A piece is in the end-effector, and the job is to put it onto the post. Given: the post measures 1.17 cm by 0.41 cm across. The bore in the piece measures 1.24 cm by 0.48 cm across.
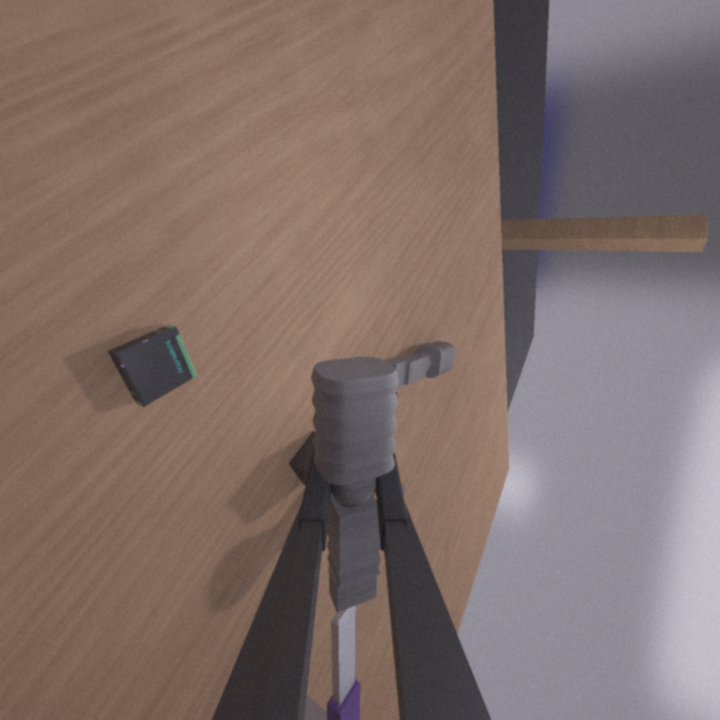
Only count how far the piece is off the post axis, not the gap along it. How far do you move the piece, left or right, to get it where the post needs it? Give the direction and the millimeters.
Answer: 3.9 mm left
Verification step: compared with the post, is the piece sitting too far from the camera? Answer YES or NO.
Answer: NO
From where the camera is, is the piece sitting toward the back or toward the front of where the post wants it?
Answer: front
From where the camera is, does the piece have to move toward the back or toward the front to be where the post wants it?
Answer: back
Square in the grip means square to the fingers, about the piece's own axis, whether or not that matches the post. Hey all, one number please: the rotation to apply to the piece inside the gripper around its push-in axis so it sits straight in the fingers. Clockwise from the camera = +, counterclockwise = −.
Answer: 22°
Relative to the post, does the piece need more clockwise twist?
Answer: No.
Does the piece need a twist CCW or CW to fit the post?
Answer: It needs a 33° twist CCW.
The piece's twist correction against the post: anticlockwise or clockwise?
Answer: The twist correction is anticlockwise.
